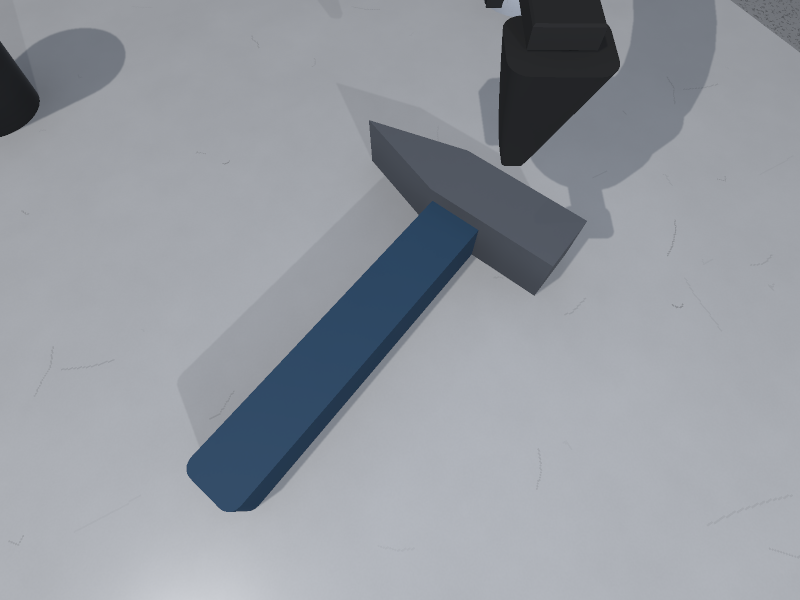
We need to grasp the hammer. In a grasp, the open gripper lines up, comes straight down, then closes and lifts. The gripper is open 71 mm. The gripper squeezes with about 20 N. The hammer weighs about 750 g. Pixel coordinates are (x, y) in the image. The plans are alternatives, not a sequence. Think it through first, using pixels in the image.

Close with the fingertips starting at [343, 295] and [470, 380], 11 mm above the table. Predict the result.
Way in: clear.
The fingers overlap it by 12 mm from their tips.
Width at the pads: 28 mm
Once gripped, the pads press on it about 5° from head-on.
Weight: about 750 g
Center of mass: [468, 218], 70 mm horizontally from the middle of where it's gripped
That's more twist than the pads can resist.
Answer: It swings in the fingers, since they grip too far from its center of mass.

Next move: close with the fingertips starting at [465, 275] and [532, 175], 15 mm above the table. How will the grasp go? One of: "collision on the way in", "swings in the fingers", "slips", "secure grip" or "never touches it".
Way in: clear.
The fingers overlap it by 15 mm from their tips.
Width at the pads: 30 mm
Once gripped, the pads press on it about 5° from head-on.
Weight: about 750 g
Center of mass: [468, 218], 16 mm horizontally from the middle of where it's gripped
The pads can hold that.
Answer: secure grip
